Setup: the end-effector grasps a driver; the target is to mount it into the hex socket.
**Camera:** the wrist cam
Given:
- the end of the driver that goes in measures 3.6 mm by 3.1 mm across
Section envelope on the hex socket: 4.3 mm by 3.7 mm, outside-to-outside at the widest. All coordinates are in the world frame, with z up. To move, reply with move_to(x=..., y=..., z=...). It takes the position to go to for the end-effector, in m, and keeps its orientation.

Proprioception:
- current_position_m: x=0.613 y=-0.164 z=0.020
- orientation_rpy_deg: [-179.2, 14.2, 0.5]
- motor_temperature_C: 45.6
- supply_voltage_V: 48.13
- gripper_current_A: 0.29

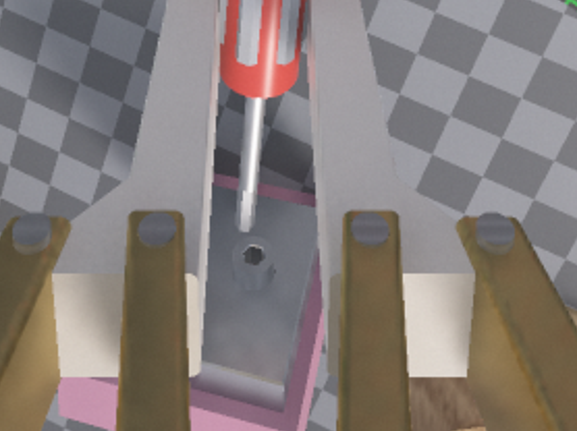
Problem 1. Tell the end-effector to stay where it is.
move_to(x=0.613, y=-0.164, z=0.020)
